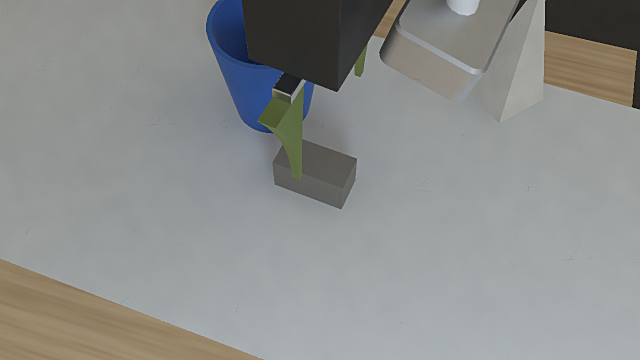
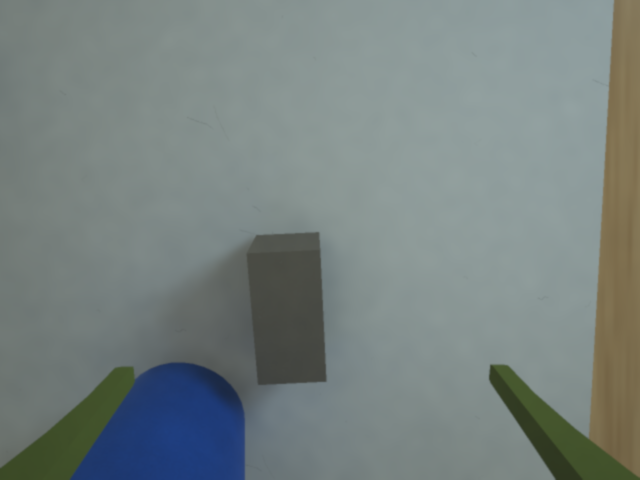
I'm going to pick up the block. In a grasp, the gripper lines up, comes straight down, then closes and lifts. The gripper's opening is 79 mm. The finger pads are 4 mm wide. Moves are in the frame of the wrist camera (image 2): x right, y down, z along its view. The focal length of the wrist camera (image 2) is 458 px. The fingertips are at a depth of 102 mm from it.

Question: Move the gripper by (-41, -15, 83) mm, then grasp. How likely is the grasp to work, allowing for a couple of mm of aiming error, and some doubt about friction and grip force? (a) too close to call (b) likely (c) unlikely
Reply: c

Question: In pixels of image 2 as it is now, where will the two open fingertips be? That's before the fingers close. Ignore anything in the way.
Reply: (116, 275) and (313, 275)
